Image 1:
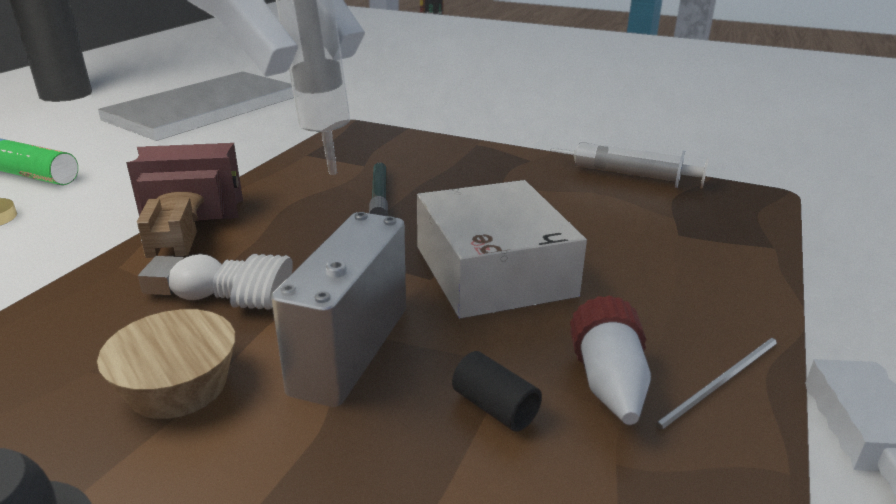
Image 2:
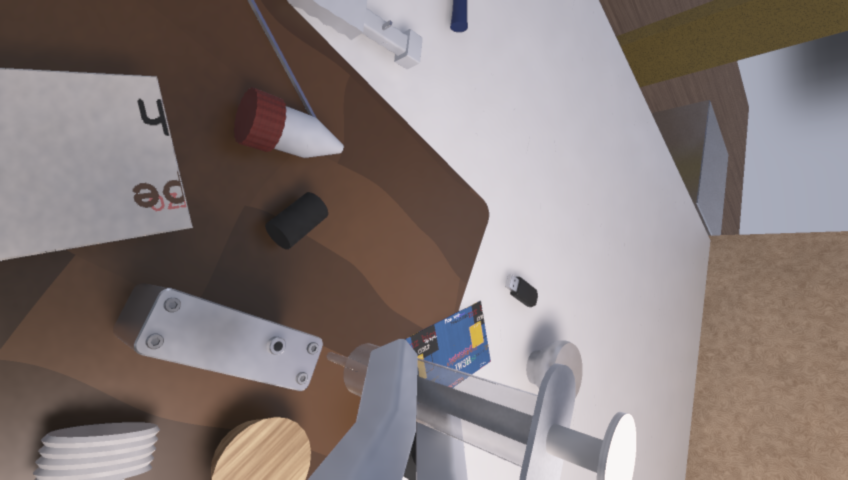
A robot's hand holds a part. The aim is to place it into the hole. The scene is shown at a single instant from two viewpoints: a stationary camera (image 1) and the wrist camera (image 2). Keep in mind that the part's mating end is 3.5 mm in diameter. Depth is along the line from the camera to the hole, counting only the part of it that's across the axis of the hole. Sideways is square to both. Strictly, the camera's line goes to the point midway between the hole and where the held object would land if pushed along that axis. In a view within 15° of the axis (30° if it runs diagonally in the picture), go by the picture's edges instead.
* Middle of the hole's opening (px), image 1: [336, 265]
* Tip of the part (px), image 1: [333, 172]
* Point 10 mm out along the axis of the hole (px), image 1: [334, 241]
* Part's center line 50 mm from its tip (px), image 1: [309, 25]
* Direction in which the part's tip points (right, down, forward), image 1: [0.05, 0.83, 0.56]
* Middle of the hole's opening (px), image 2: [278, 346]
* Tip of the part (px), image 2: [329, 356]
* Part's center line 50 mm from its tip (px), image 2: [433, 394]
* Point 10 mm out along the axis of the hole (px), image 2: [289, 350]
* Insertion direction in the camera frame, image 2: [-0.70, 0.03, 0.72]
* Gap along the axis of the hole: 37.9 mm
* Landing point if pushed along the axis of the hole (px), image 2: [282, 341]
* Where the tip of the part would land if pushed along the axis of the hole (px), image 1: [340, 267]

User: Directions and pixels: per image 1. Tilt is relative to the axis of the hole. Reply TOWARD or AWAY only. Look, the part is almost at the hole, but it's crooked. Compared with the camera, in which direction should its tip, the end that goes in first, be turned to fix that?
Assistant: TOWARD

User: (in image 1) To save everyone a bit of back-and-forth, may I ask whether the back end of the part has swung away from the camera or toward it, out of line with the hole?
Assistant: Toward

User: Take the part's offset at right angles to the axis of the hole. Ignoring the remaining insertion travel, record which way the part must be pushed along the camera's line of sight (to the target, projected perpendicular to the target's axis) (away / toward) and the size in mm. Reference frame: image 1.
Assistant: Away, 2.0 mm

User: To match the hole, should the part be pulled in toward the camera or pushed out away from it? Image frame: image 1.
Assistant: Pushed out

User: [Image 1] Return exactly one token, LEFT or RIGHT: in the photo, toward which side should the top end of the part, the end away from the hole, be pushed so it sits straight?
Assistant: RIGHT

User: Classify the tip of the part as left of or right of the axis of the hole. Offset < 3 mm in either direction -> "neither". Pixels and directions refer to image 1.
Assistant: neither

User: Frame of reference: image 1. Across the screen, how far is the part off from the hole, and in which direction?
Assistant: 1.6 mm to the right
